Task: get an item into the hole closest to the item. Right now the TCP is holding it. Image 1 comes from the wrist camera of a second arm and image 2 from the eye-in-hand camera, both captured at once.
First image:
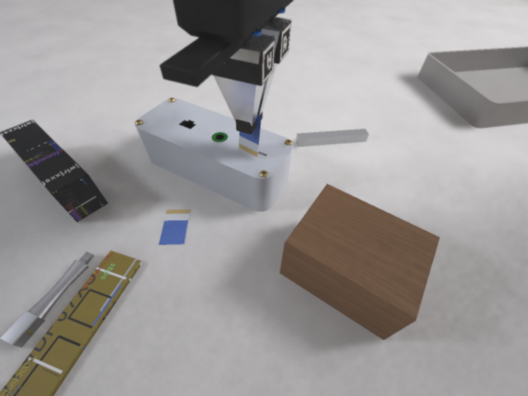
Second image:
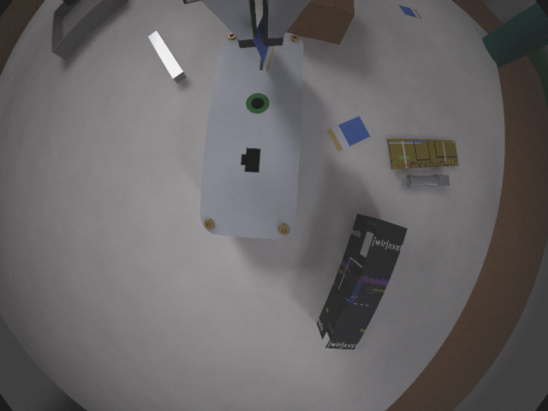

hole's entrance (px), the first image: (255, 150)
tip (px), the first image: (248, 152)
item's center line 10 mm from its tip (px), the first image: (248, 140)
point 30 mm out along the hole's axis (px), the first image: (254, 115)
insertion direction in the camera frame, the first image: [-0.03, 0.64, 0.77]
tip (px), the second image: (270, 60)
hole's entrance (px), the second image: (262, 57)
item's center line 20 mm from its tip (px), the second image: (263, 39)
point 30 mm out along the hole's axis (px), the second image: (260, 22)
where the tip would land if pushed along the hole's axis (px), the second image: (270, 61)
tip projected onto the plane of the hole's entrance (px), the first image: (248, 153)

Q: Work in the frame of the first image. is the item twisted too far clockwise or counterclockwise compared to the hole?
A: clockwise

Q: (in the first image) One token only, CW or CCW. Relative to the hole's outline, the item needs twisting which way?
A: CCW

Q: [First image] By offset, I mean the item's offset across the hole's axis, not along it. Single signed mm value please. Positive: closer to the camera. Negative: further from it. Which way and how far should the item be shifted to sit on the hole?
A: -2.6

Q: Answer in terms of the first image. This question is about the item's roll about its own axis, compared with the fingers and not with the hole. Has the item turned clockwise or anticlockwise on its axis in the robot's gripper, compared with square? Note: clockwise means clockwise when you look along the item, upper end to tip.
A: clockwise

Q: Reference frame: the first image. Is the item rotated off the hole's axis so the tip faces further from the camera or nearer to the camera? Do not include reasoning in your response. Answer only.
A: nearer

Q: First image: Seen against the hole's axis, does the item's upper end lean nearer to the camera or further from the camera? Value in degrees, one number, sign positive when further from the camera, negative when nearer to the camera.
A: +10

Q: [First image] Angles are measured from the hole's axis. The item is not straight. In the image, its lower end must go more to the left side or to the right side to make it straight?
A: right

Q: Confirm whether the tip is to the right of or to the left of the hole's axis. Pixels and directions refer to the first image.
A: left
